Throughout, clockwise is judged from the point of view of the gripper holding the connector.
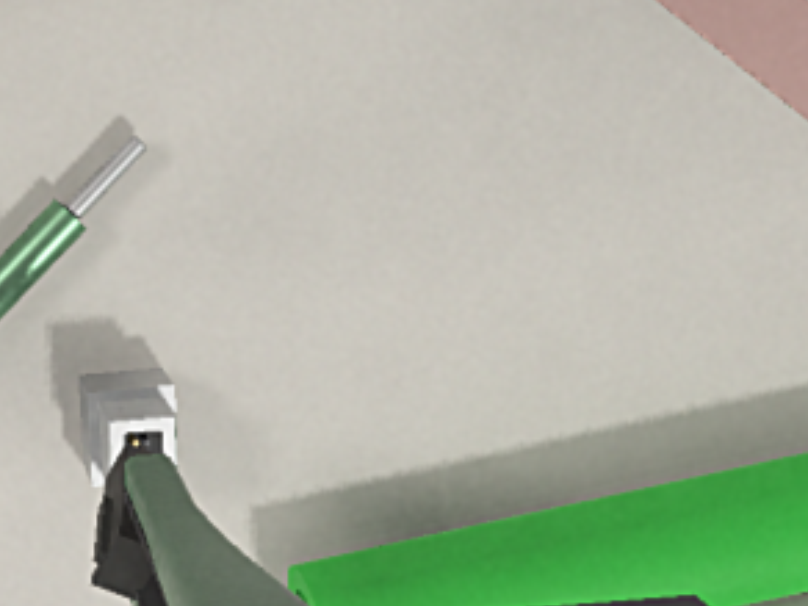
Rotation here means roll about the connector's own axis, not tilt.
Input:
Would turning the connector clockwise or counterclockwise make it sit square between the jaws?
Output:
Counterclockwise

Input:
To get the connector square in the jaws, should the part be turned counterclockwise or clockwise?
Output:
Counterclockwise
